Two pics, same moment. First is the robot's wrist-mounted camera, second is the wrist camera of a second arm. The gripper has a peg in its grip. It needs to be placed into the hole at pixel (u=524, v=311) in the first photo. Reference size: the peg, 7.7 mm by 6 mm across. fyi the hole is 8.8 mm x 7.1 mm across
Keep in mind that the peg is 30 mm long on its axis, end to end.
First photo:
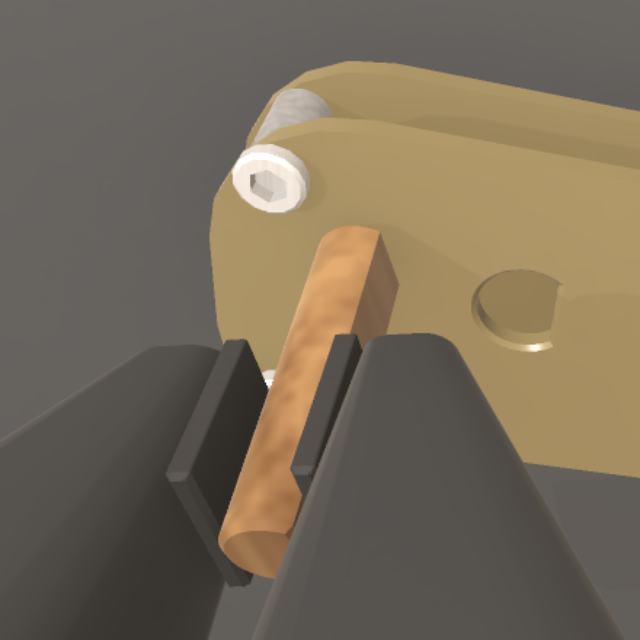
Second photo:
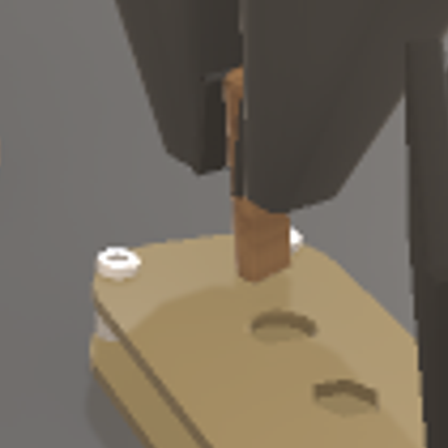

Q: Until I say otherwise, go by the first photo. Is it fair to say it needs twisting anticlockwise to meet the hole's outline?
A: No
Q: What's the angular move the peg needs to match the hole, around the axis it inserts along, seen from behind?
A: 16 degrees clockwise
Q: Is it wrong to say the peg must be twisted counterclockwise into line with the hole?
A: Yes
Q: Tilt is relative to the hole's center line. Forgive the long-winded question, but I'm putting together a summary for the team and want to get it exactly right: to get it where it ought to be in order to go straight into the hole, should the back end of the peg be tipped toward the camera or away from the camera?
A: Toward
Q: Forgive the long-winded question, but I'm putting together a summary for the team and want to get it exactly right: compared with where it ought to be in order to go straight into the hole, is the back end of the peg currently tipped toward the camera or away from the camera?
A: Away
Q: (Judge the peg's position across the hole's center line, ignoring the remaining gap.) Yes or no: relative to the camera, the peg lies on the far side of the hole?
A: No
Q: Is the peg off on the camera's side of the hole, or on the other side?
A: the camera's side
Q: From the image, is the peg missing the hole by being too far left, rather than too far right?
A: Yes
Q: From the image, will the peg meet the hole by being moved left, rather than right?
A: No
